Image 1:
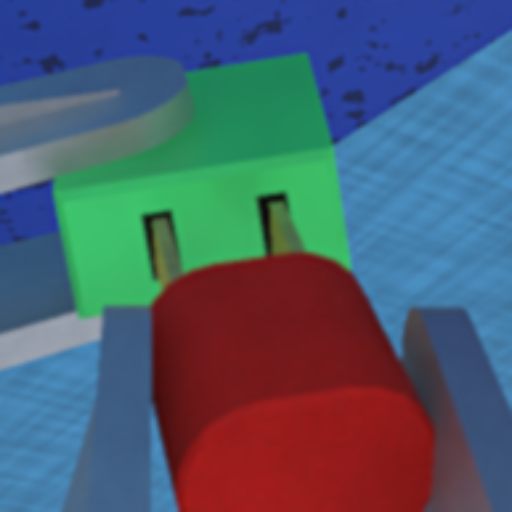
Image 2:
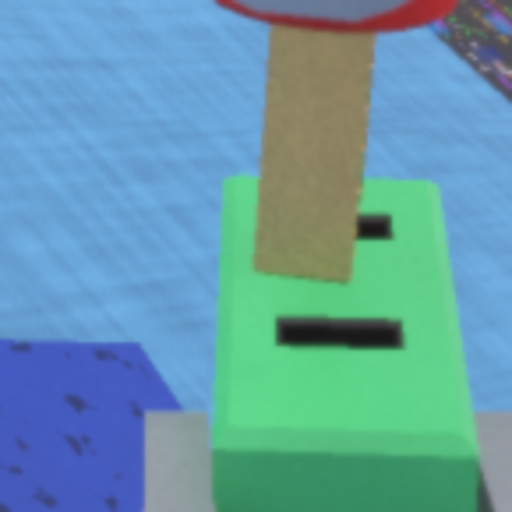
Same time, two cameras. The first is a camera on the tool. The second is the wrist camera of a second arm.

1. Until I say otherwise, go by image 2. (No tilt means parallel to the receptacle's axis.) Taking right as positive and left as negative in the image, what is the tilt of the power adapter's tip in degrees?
-3°
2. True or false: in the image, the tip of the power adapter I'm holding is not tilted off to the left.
False
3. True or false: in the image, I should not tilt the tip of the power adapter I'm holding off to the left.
True
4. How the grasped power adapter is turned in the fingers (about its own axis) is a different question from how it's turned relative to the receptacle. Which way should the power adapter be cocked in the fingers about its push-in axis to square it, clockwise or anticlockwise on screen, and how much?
clockwise, 4°
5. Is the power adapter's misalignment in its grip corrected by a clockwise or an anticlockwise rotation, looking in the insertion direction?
Clockwise
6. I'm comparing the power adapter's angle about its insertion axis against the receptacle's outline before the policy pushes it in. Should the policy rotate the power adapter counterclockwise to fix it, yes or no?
Yes.
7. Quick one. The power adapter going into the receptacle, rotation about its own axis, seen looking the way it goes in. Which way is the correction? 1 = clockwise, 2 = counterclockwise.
2
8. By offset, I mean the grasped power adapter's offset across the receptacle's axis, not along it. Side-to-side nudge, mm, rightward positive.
2 mm
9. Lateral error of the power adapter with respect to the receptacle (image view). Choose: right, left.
Left
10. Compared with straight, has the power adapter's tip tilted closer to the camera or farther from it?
Closer to the camera.
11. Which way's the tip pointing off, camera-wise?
Toward the camera.
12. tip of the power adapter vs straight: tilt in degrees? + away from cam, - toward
-8°
